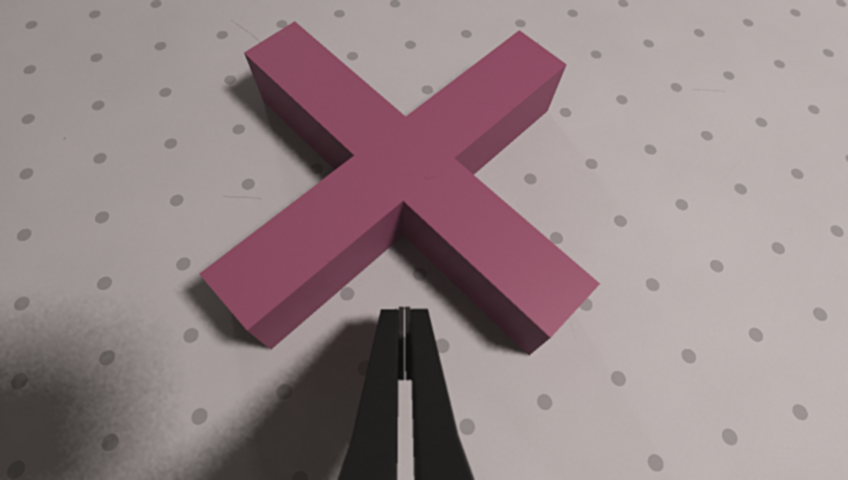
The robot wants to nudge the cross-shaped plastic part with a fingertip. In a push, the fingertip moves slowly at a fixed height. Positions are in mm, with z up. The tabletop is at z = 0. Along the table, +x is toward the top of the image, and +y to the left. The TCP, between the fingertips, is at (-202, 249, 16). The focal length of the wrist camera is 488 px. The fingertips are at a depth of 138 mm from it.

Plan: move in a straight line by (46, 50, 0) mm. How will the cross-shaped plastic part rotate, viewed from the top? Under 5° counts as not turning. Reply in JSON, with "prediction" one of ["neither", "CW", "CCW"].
{"prediction": "CW"}

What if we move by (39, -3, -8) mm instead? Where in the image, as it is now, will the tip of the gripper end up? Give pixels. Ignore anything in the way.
(415, 219)

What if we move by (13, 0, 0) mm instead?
(405, 286)

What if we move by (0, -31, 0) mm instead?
(515, 329)

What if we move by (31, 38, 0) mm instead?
(280, 227)
